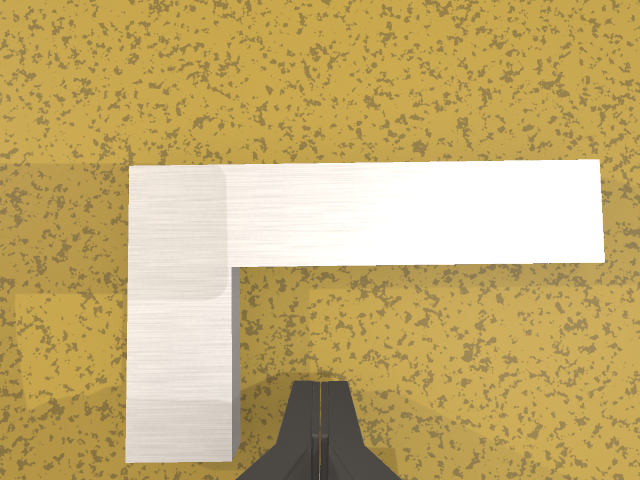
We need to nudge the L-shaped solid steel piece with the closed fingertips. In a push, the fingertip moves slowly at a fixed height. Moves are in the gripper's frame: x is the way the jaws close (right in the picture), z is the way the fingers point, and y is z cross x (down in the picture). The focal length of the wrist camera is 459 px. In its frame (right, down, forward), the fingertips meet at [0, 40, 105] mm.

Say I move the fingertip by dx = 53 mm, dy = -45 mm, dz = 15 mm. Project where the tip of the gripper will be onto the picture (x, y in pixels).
[549, 210]

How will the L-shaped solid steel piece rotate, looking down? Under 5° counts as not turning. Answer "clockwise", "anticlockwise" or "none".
anticlockwise
